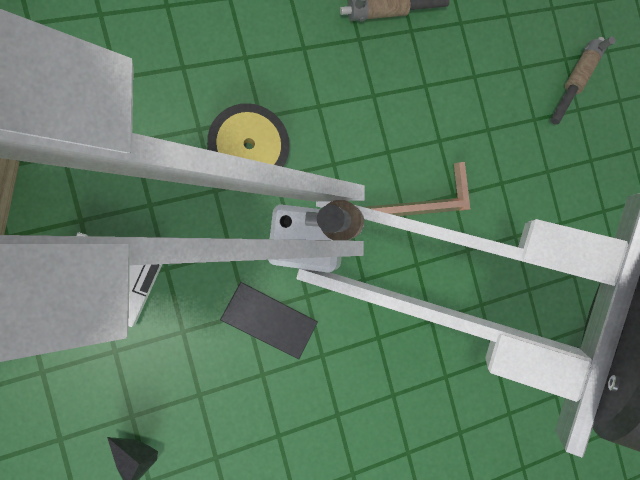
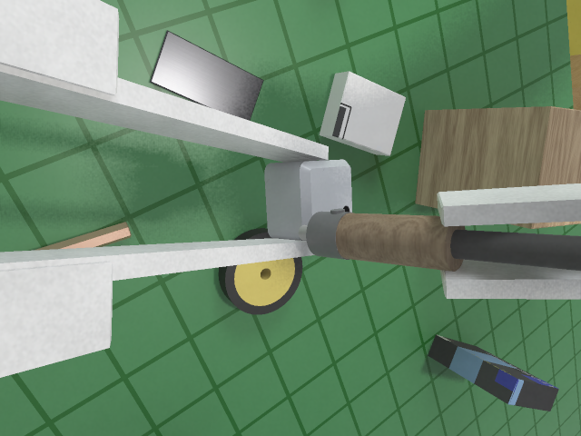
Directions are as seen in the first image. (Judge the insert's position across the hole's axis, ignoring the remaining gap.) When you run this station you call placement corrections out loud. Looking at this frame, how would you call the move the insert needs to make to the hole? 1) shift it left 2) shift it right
1

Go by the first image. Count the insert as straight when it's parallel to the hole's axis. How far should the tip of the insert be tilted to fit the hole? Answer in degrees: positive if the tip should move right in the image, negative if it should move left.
+4°

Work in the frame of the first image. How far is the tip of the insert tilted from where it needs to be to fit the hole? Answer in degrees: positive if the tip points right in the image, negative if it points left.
-4°
